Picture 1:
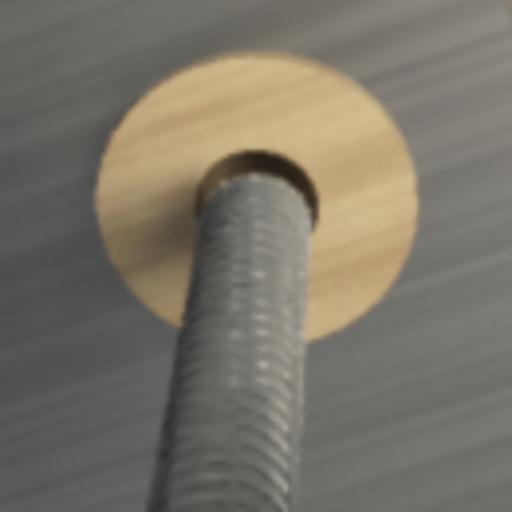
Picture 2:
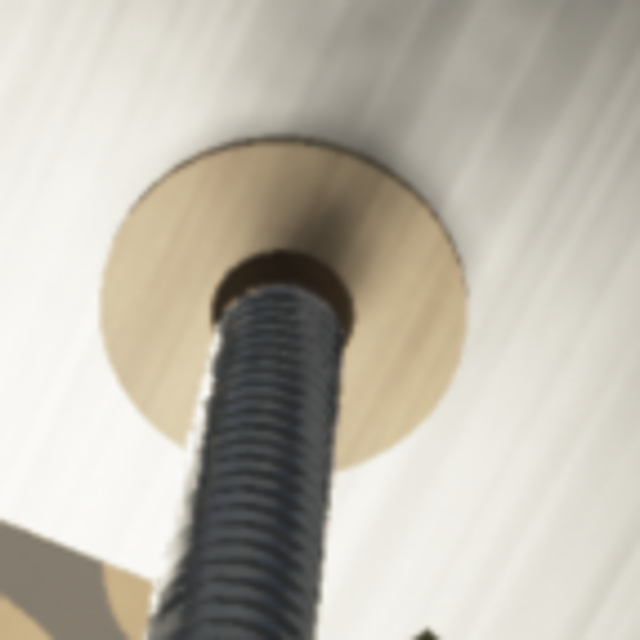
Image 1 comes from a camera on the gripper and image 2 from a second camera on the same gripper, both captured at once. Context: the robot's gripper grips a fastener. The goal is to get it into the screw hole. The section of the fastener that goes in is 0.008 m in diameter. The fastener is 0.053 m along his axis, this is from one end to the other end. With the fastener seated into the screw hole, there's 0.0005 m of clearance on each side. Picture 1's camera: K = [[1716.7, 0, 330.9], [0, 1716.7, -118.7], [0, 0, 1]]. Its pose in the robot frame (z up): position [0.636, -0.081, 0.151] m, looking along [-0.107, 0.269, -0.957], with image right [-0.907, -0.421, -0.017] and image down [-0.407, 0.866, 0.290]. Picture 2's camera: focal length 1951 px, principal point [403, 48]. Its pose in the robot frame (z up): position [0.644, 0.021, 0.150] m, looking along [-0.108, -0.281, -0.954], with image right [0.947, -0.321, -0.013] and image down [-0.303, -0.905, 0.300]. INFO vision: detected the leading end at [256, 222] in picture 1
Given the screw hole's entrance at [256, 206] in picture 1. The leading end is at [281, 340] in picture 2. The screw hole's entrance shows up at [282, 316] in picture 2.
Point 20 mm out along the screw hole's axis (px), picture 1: [237, 362]
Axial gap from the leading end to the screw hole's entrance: 3 mm
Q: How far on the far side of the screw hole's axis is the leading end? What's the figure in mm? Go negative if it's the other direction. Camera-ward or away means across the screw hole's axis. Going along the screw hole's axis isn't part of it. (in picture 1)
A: 0
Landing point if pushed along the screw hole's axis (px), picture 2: [284, 320]
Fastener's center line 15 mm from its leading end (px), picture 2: [260, 465]
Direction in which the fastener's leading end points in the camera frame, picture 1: [0.02, -0.29, 0.96]
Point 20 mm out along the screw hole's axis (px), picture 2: [255, 480]
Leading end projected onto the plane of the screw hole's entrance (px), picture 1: [258, 203]
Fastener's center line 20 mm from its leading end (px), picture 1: [236, 385]
